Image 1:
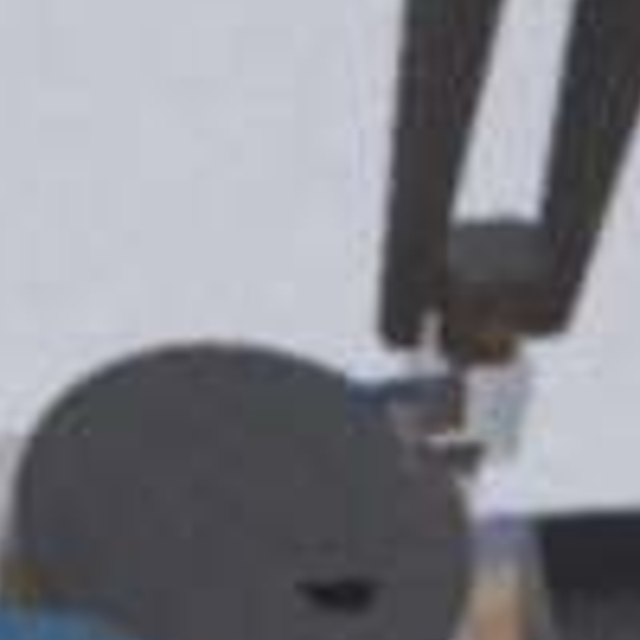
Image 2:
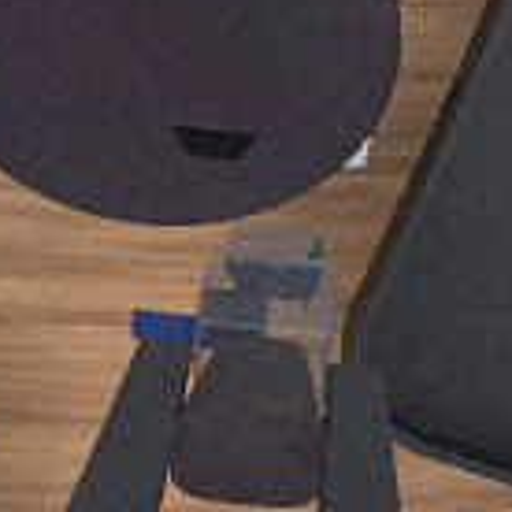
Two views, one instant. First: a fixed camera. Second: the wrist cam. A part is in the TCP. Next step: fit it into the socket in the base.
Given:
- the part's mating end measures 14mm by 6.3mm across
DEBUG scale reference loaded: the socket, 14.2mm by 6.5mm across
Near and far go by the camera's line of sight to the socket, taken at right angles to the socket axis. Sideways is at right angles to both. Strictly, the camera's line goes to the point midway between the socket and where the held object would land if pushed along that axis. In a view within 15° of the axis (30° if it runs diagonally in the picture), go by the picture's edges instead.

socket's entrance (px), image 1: (340, 595)
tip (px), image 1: (438, 514)
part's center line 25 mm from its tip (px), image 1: (463, 392)
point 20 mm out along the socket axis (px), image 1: (370, 520)
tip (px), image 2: (277, 239)
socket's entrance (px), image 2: (213, 144)
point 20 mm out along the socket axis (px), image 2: (204, 222)
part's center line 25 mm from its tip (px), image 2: (265, 331)
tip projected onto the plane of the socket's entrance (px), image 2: (281, 153)
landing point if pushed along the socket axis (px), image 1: (404, 595)
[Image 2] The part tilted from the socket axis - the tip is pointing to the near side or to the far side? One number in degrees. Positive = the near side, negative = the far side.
-12
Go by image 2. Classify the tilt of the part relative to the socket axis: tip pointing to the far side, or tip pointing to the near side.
far side
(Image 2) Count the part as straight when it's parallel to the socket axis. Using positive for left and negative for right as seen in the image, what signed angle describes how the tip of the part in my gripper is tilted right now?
-3°
